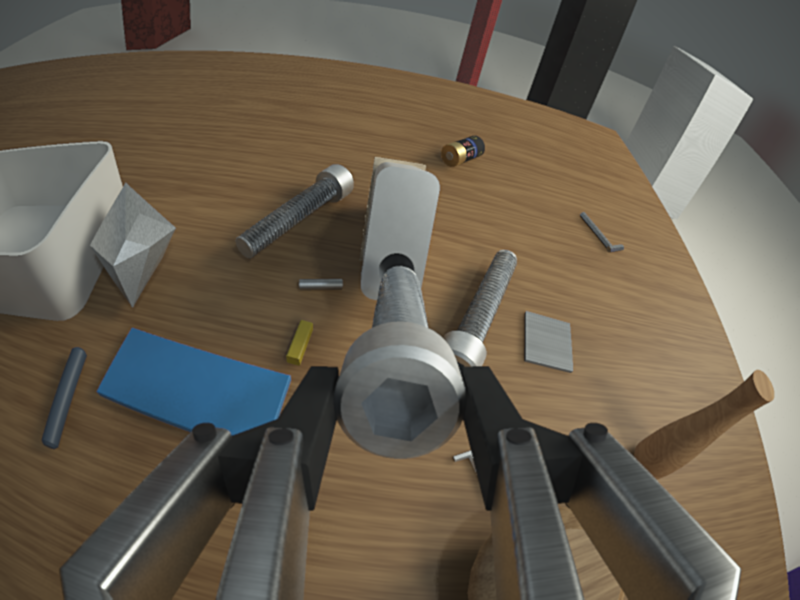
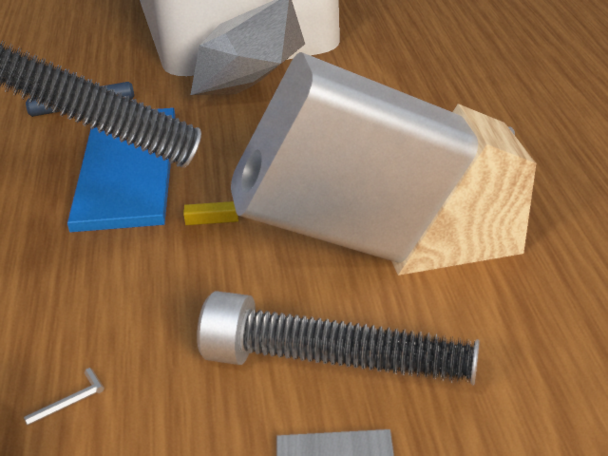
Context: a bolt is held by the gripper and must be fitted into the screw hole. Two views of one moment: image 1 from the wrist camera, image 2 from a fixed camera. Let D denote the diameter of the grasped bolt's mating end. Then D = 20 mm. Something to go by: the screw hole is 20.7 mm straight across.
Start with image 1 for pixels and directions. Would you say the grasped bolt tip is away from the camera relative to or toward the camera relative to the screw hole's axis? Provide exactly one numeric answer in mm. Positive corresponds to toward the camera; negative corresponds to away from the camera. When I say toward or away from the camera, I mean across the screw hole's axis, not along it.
+1.4
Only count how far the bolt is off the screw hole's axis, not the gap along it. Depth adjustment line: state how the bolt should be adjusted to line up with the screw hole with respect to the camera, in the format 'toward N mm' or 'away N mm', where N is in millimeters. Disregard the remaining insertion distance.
away 1.4 mm
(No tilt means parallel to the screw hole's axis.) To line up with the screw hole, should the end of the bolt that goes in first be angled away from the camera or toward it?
toward
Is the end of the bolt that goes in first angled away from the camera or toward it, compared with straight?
away
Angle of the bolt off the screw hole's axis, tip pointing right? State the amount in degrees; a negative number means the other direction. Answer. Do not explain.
+3
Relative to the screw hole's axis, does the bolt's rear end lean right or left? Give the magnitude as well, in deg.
left, 3°
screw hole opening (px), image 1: (396, 270)
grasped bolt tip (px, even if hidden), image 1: (399, 285)
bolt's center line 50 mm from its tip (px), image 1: (399, 316)
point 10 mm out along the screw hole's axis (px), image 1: (397, 275)
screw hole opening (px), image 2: (251, 171)
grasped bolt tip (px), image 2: (191, 148)
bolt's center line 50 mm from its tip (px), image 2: (85, 101)
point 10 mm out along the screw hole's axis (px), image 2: (231, 164)
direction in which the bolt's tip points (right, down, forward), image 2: [0.85, 0.36, 0.39]
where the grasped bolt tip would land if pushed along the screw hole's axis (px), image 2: (252, 168)
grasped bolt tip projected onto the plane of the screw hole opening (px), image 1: (396, 268)
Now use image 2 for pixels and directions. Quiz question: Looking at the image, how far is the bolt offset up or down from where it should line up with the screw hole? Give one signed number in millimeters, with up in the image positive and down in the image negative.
+1.4 mm
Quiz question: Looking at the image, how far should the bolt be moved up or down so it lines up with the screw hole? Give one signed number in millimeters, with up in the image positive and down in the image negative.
-1.4 mm
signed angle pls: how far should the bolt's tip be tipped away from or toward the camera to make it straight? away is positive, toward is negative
+2°
